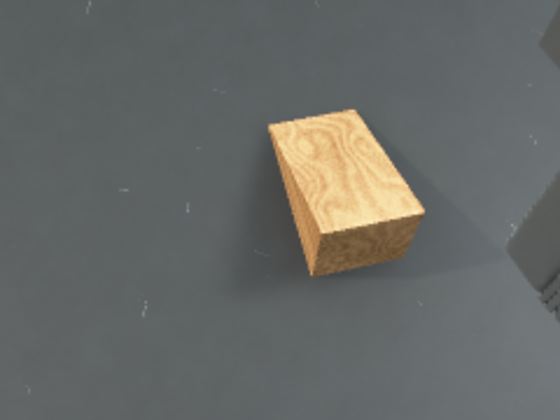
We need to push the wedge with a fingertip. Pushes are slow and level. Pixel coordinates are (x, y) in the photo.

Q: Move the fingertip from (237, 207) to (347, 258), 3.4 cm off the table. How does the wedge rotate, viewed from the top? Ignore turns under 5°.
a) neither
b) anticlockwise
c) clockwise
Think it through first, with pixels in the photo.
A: In the photo, it goes mostly right.
The center of mass is at (344, 196). Projected to the push's height, it's at (349, 177).
The push's line passes below the center of mass.
Pushing right, below the center of mass, turns it counterclockwise.
Answer: b
